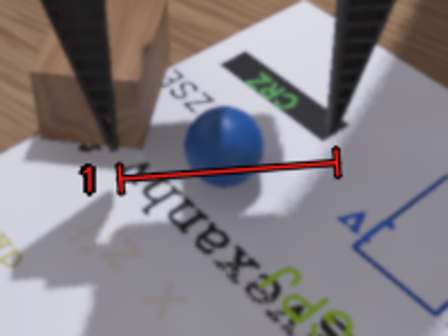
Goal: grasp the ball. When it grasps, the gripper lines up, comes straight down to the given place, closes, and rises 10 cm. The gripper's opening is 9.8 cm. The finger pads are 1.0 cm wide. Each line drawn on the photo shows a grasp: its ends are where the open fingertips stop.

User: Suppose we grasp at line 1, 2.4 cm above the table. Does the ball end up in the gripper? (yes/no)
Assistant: no
